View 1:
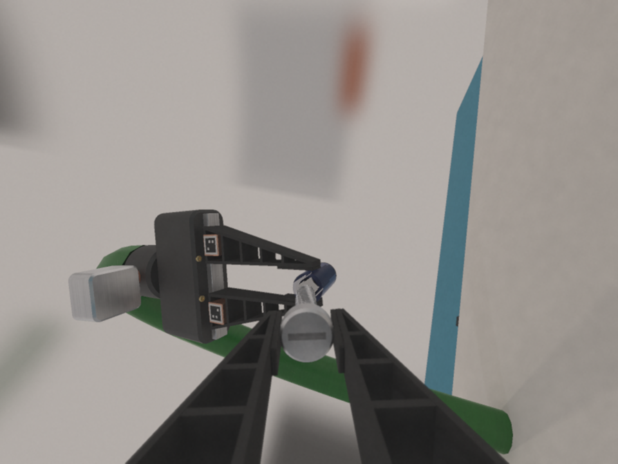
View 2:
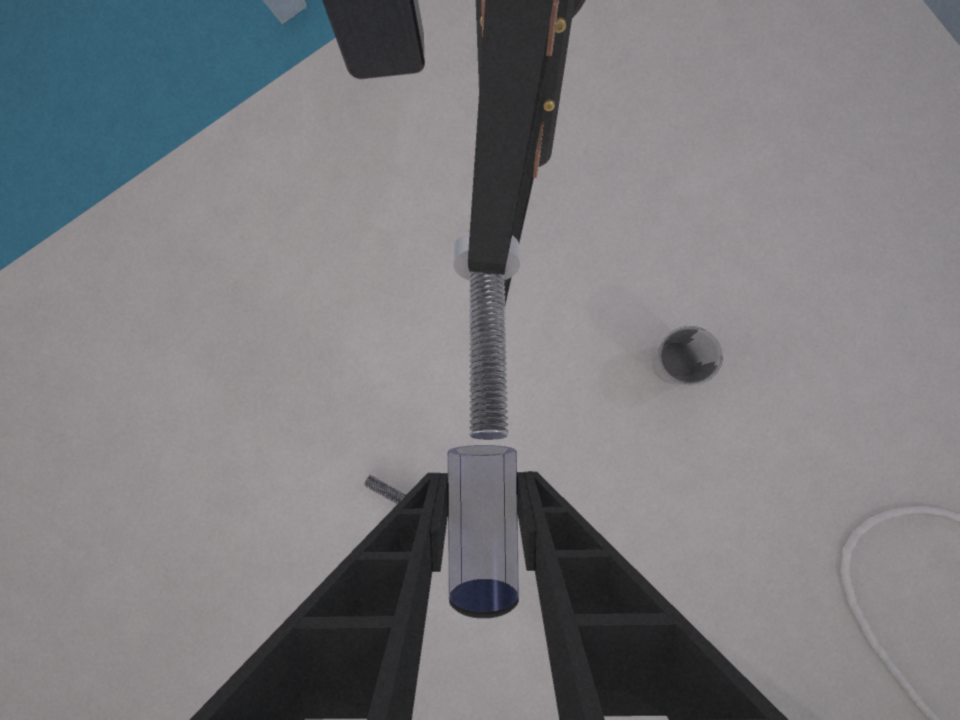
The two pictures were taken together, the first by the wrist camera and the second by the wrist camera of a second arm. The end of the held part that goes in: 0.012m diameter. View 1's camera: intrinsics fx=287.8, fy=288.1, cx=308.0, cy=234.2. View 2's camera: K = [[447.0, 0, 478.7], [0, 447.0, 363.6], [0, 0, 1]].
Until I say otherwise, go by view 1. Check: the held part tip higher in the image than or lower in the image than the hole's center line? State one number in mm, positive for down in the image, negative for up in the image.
2
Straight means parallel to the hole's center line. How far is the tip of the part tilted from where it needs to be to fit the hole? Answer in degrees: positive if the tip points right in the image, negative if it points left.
-18°
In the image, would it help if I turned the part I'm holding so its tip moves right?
Yes
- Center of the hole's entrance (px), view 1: (307, 288)
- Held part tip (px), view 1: (305, 293)
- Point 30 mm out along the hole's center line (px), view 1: (291, 302)
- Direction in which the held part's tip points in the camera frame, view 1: [-0.02, -0.06, 1.00]
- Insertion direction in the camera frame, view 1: [0.30, -0.07, 0.95]
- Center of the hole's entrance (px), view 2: (481, 450)
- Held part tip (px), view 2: (489, 436)
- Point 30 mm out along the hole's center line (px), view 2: (480, 349)
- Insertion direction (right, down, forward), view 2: [0.01, 1.00, -0.03]
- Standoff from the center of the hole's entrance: 4 mm
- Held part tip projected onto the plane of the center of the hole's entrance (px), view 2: (489, 449)
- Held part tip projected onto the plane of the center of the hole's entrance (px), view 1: (307, 291)
